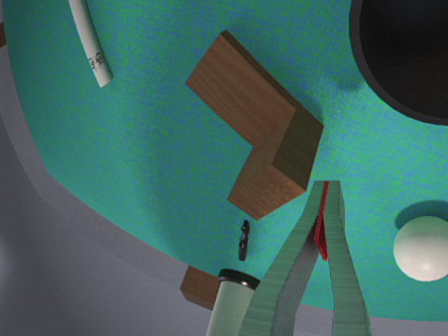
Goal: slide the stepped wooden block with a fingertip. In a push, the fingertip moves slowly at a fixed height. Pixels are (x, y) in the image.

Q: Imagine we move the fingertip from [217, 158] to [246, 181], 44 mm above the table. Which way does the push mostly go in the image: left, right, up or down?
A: right

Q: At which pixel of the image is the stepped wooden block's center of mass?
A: [264, 140]

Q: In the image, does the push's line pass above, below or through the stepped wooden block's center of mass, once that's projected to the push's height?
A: Below it

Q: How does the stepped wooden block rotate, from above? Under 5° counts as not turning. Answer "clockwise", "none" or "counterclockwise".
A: counterclockwise
